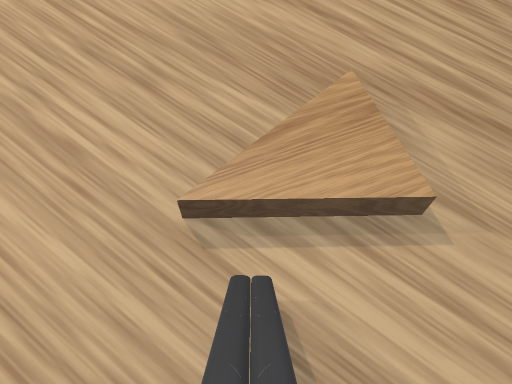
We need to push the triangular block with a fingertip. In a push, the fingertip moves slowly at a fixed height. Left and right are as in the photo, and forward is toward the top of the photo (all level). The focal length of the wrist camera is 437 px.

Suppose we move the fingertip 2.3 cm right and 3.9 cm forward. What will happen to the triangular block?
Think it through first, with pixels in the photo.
The push goes from [250, 287] to [314, 182].
In the photo, it goes mostly up.
The center of mass is at [321, 161].
The push's line passes through the center of mass.
Pushing up, through the center of mass, slides it with almost no turn.
Answer: It slides along with almost no turn.
